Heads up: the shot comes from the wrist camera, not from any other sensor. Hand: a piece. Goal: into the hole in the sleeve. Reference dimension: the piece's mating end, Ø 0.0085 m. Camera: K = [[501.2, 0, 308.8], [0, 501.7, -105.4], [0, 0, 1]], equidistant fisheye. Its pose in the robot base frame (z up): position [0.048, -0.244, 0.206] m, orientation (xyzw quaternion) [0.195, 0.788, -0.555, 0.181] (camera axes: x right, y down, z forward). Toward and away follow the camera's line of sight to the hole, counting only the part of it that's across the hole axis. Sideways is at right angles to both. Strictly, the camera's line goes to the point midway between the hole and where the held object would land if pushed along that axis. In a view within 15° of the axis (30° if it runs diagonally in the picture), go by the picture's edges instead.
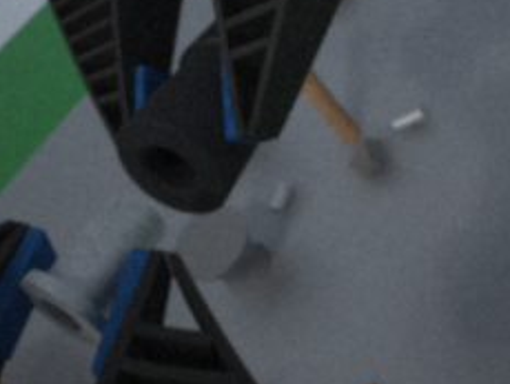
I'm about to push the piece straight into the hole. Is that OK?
No. Move the piece 0.5 mm to the left and 3.2 mm further from the camera. Then slide it straight in.
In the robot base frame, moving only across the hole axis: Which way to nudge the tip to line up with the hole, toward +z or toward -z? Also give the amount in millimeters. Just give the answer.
1.1 mm -z
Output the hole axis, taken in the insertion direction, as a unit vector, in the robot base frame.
[-0.28, -0.93, -0.26]
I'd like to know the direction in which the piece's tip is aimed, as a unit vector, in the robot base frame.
[-0.28, -0.93, -0.26]
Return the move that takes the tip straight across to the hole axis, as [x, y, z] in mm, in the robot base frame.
[3.0, -0.6, -1.1]
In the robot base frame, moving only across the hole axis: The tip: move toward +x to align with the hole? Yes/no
Yes
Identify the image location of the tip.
[138, 216]
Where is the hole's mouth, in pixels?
[167, 171]
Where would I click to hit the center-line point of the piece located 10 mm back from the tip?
[97, 268]
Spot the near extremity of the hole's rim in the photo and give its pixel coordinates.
[178, 158]
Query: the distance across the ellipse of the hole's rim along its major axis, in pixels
59
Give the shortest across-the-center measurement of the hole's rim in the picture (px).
32
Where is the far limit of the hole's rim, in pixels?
[158, 183]
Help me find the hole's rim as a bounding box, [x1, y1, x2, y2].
[143, 149, 194, 192]
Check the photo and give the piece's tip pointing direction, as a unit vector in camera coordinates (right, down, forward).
[0.27, -0.22, 0.94]
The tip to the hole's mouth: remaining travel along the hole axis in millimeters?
11.6 mm
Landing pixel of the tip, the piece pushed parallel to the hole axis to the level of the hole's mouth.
[178, 164]
